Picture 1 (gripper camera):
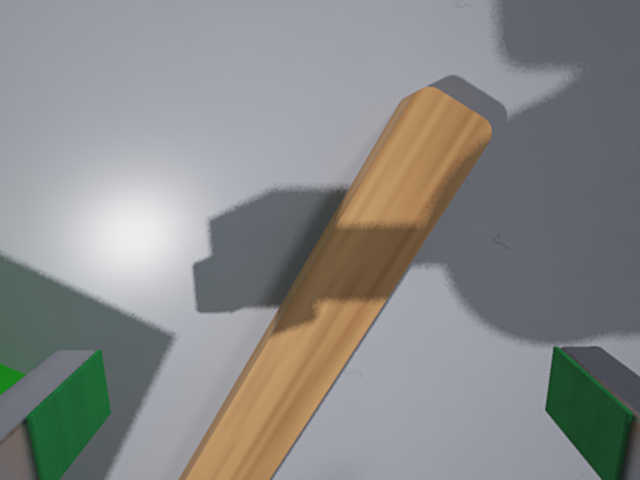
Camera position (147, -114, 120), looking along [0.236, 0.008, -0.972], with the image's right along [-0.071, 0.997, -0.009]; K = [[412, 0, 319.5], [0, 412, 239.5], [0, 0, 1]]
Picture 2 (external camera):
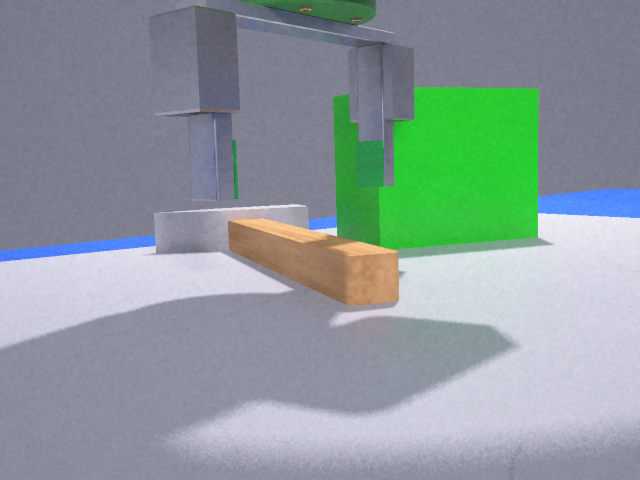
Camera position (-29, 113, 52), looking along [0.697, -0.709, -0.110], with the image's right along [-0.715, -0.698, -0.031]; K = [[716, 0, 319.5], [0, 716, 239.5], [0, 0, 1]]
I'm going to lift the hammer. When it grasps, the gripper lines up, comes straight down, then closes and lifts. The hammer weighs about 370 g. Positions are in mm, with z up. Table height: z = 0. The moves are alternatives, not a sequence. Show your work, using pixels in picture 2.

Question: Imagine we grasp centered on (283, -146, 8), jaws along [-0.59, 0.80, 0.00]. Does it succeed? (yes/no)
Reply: Open fingertips: (224, 252) and (265, 232)
Their height above the table: 8 mm
Way in: a finger hits the hammer at (252, 208).
Answer: no

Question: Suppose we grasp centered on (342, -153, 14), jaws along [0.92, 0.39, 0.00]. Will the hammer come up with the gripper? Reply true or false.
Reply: Open fingertips: (131, 224) and (265, 225)
Their height above the table: 14 mm
Way in: a finger hits the hammer at (260, 221).
Answer: false
